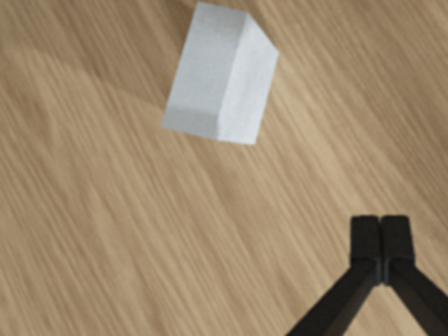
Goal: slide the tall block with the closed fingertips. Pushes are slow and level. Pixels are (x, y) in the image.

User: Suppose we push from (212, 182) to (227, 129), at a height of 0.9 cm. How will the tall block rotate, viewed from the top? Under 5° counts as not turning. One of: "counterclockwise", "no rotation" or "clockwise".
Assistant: no rotation
